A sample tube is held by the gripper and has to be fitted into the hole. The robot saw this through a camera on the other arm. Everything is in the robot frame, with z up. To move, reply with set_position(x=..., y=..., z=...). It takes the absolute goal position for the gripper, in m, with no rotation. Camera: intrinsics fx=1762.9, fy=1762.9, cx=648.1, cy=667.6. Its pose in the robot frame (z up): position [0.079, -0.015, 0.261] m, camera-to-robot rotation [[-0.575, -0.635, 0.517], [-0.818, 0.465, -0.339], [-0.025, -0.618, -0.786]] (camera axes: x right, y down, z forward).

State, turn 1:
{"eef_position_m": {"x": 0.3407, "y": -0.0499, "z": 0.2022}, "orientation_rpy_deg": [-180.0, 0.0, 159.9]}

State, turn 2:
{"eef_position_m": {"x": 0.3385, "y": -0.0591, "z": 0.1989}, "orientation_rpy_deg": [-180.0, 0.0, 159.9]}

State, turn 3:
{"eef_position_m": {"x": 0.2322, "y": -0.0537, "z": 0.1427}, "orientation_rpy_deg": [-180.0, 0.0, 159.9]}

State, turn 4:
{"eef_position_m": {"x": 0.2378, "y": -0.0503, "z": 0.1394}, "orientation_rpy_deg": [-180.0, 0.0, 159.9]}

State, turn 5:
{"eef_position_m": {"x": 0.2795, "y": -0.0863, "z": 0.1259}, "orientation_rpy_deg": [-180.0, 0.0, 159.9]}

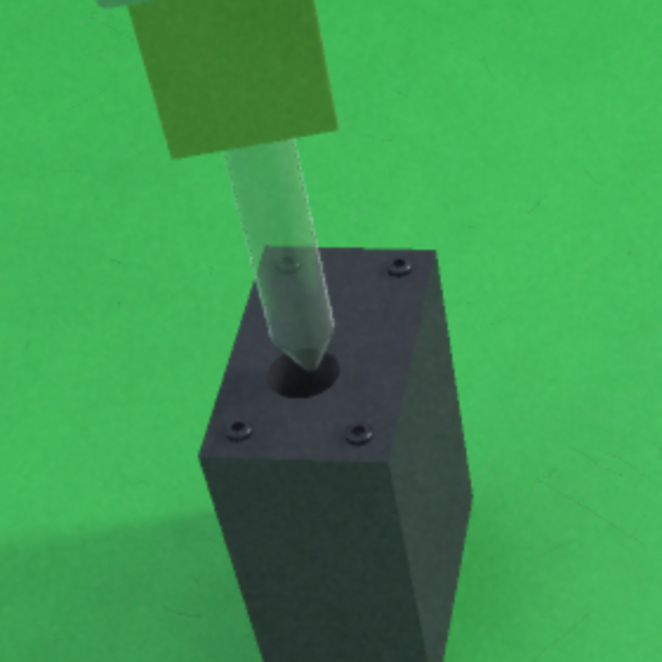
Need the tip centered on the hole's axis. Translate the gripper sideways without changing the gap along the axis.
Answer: set_position(x=0.2801, y=-0.0850, z=0.1259)

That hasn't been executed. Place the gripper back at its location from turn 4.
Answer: set_position(x=0.2378, y=-0.0503, z=0.1394)

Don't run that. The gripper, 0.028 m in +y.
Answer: set_position(x=0.2795, y=-0.0583, z=0.1259)
